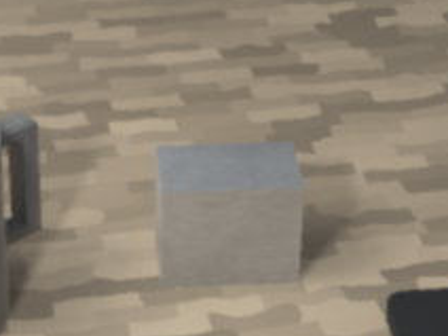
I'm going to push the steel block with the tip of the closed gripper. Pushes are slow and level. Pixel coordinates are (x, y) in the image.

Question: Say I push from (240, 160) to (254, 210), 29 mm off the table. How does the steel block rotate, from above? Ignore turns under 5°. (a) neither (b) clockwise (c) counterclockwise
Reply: b

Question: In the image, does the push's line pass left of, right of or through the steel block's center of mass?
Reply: Right of it

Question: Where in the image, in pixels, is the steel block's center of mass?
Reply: (227, 214)

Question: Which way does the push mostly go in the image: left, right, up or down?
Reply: down
